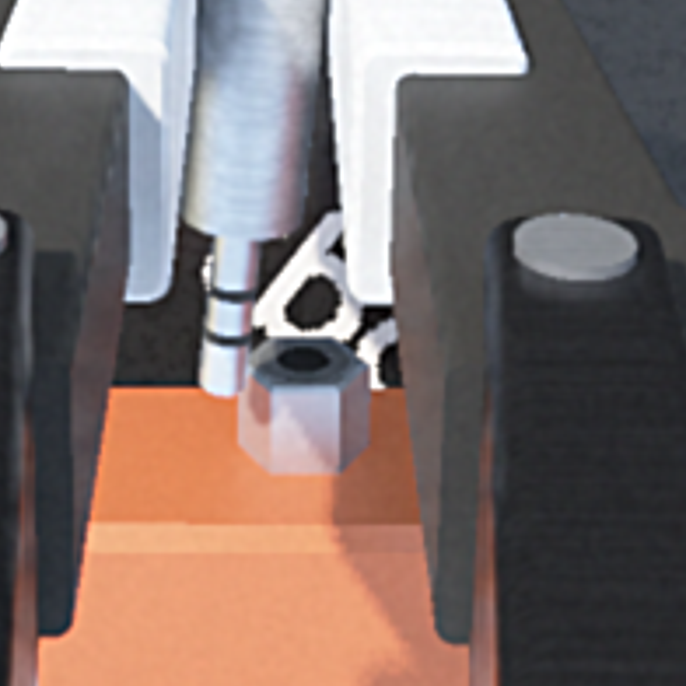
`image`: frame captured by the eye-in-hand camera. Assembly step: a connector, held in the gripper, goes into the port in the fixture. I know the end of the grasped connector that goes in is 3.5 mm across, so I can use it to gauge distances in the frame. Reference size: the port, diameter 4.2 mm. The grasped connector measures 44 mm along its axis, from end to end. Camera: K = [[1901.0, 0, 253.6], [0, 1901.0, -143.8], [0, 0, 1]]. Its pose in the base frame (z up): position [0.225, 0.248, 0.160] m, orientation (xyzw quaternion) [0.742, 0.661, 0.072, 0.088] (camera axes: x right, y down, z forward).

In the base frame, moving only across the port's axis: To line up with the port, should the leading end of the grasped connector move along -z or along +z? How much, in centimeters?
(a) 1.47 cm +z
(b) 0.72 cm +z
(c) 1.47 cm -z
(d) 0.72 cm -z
d

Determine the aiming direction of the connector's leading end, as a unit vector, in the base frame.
[0.98, -0.21, 0.00]

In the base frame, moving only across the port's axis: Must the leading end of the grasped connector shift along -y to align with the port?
no

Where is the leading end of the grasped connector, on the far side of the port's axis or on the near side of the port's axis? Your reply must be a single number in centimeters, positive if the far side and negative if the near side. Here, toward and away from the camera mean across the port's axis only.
-0.72

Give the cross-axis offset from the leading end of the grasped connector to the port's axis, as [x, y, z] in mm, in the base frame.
[0.7, 6.1, -7.2]

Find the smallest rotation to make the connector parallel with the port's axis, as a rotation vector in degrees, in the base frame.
[0, 0, 6]

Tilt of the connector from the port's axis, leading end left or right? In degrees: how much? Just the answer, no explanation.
left, 5.6°

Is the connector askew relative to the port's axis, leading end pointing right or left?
left

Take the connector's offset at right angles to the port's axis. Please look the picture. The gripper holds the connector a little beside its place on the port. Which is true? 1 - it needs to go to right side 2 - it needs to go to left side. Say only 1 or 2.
1

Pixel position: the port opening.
(303, 359)

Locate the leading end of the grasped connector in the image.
(222, 388)

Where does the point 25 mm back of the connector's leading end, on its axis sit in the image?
(254, 67)

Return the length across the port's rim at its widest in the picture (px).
54 px

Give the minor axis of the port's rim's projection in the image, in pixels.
26 px

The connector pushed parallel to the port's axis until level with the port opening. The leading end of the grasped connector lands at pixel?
(222, 407)

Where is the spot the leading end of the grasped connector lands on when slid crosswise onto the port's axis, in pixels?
(304, 342)

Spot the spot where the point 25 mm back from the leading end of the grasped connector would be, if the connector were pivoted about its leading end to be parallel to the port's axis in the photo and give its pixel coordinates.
(220, 65)
